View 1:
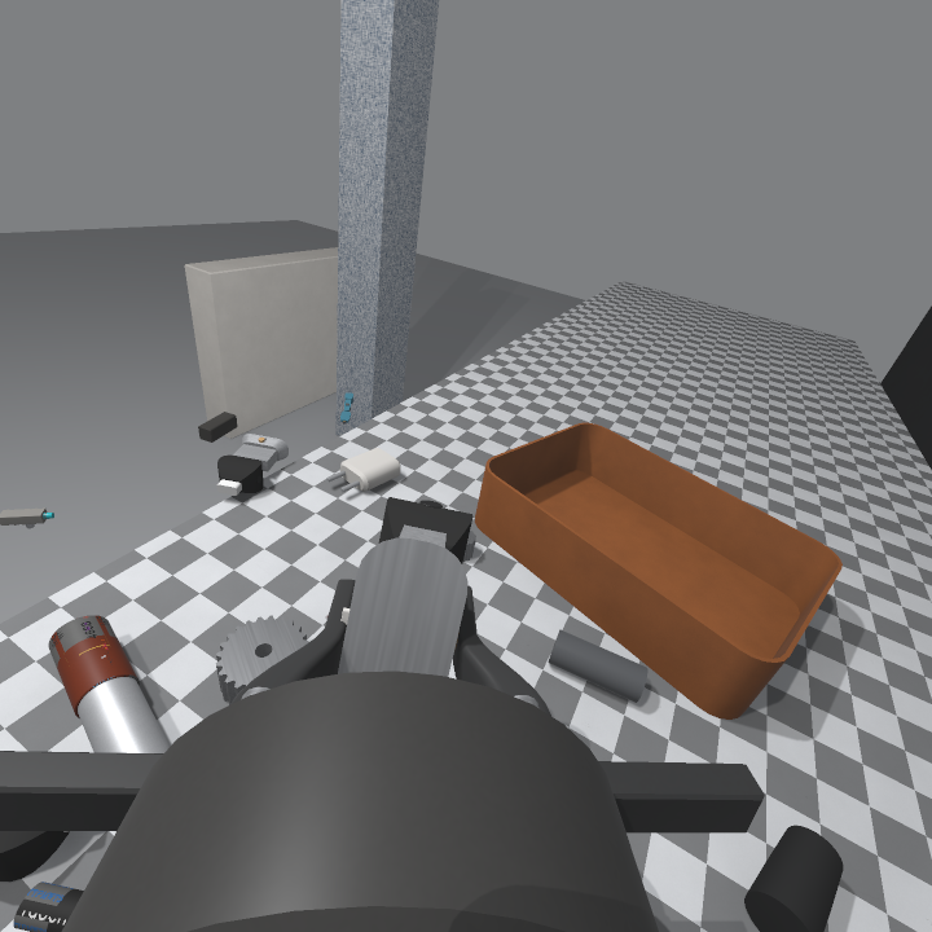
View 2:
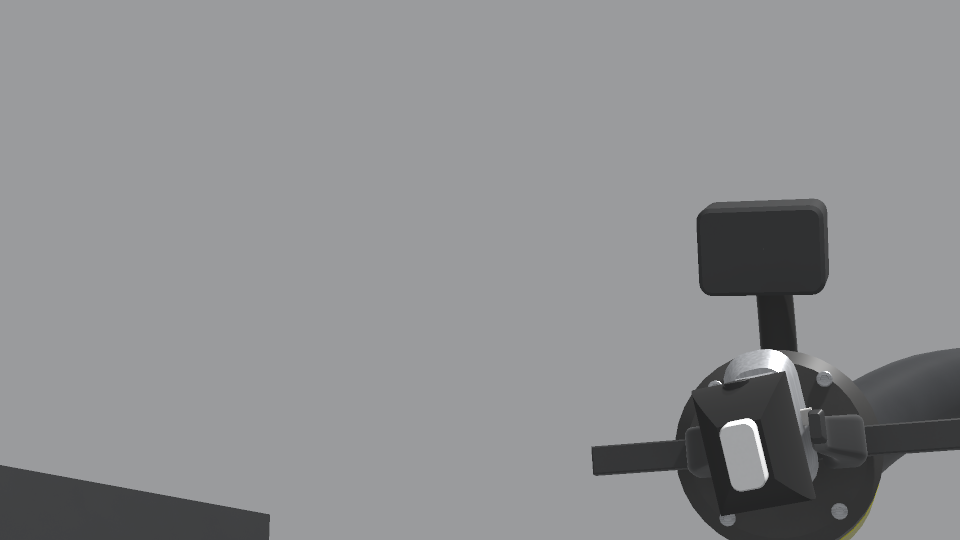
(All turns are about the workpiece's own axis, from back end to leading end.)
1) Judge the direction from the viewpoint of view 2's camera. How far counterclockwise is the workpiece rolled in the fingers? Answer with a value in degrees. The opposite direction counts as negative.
7
